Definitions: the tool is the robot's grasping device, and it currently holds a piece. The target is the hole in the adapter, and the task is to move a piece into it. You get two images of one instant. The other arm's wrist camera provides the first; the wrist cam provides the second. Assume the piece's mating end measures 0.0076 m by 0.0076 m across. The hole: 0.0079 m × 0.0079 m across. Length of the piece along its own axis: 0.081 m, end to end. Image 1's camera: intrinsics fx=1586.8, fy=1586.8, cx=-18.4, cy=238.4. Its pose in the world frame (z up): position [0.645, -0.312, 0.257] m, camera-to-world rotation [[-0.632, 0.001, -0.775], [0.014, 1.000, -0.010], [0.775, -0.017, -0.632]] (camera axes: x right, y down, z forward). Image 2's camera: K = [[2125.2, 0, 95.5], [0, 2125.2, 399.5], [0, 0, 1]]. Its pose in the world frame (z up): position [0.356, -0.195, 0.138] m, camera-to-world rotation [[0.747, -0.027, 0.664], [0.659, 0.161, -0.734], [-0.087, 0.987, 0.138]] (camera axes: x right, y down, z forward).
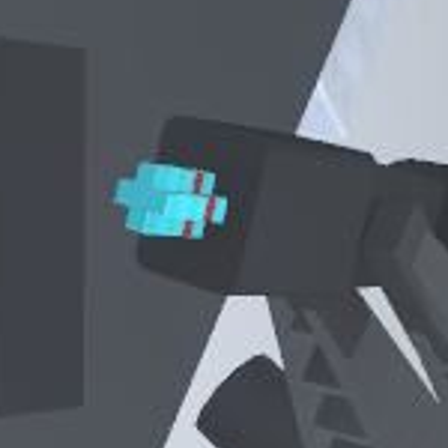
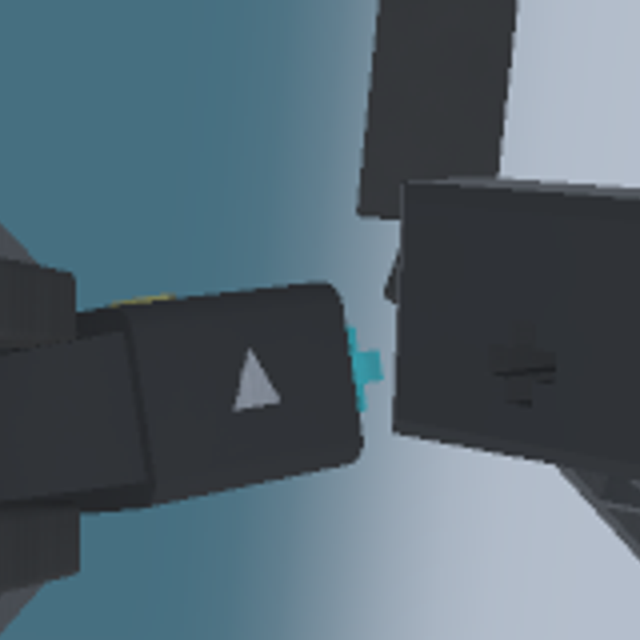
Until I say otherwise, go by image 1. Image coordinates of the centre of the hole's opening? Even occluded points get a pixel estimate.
x=25, y=223

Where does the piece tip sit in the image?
x=141, y=197

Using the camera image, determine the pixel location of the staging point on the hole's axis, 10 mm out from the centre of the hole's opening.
x=87, y=224

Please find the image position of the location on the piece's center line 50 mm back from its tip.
x=372, y=221

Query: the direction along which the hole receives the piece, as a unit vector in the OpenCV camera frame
[-0.68, 0.00, -0.73]

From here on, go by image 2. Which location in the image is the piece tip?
x=349, y=369

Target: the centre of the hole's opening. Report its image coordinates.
x=520, y=363

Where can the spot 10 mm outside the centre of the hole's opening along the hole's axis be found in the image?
x=452, y=372

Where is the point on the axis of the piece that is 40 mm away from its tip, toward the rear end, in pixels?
x=10, y=424

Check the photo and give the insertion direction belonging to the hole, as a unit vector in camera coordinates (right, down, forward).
[0.75, -0.09, 0.65]

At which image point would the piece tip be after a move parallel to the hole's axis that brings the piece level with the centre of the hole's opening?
x=495, y=351

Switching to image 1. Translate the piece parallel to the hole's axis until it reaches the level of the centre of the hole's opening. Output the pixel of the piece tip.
x=19, y=194

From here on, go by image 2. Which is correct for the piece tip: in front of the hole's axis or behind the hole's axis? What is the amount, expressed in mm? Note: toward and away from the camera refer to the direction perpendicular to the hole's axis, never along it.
behind, 2.8 mm

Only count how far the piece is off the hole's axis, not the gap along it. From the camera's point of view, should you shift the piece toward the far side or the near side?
The near side

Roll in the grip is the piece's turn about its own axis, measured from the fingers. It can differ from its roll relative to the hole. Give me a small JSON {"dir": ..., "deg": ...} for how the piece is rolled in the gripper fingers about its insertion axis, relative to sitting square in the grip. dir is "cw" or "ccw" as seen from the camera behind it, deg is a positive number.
{"dir": "ccw", "deg": 5}

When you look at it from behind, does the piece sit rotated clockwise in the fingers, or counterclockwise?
counterclockwise

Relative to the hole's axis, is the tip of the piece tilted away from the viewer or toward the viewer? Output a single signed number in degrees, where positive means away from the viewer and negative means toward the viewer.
2

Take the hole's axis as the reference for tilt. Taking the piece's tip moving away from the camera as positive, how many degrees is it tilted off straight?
2°

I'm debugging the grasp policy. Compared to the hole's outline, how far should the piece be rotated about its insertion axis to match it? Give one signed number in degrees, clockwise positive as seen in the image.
13°

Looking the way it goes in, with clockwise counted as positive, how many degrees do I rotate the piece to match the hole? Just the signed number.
+13

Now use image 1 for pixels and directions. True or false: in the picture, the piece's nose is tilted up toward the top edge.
True
